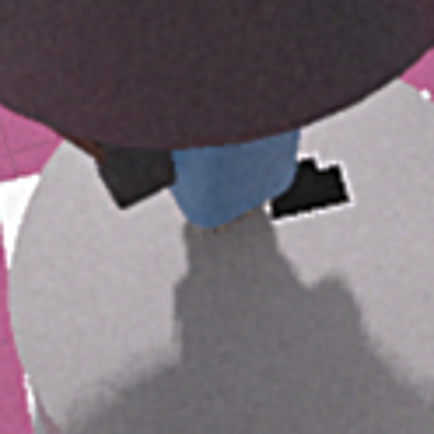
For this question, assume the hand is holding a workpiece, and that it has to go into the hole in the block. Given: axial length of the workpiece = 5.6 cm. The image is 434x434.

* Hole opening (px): (307, 191)
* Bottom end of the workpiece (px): (226, 203)
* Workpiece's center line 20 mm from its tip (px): (228, 156)
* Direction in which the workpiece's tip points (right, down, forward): [-0.13, 0.47, 0.87]
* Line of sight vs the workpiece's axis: 18°
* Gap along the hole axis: 3 mm
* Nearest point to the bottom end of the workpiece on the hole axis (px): (307, 183)
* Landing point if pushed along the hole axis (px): (226, 211)

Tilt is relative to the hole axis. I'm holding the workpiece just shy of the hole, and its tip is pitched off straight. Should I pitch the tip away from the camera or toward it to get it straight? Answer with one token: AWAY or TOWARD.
TOWARD

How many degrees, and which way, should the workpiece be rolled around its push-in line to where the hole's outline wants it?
16° clockwise.

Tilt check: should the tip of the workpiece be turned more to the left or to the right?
right

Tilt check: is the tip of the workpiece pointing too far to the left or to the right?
left

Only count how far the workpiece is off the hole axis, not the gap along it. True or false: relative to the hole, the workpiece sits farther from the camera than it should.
False
